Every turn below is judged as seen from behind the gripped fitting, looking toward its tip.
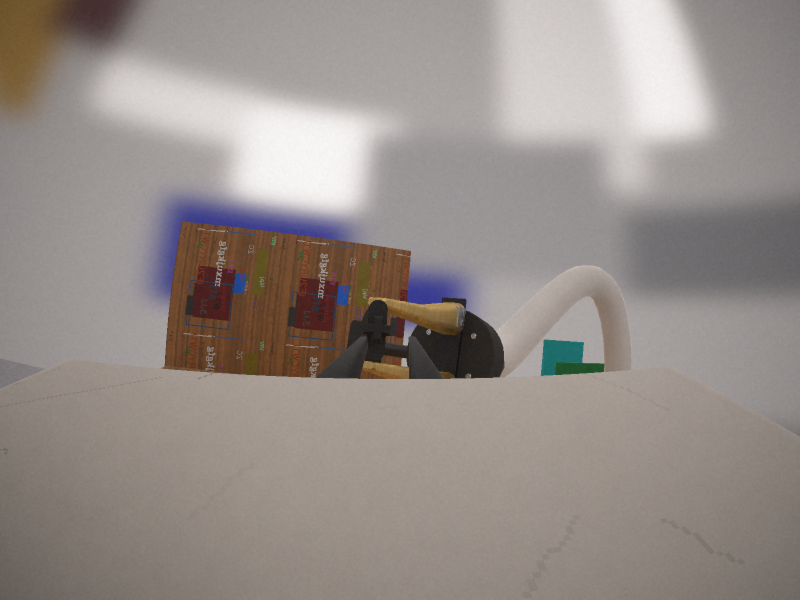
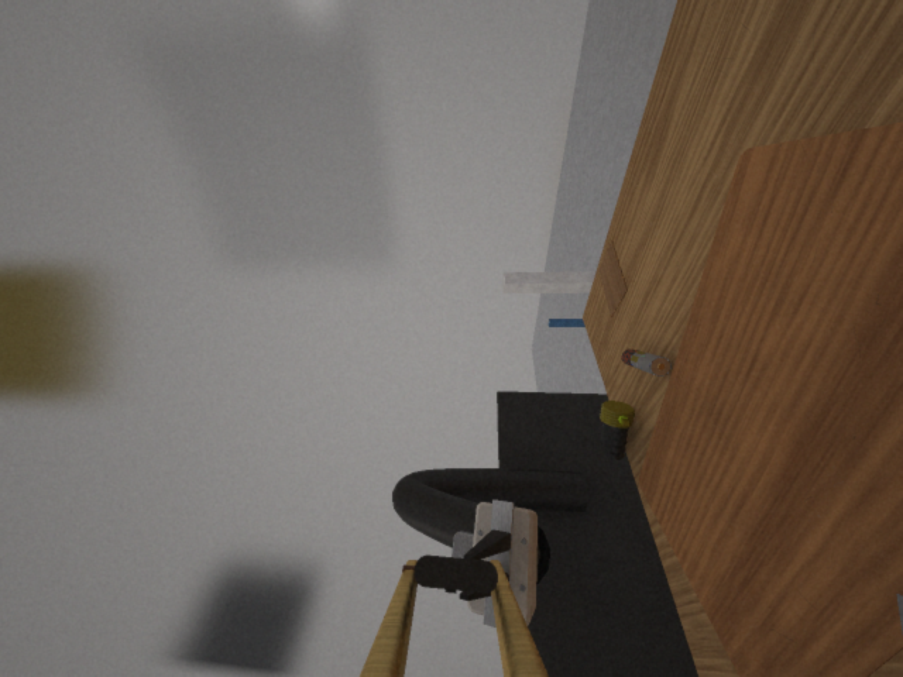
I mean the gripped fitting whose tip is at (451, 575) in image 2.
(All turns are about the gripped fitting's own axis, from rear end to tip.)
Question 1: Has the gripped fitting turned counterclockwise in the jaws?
No
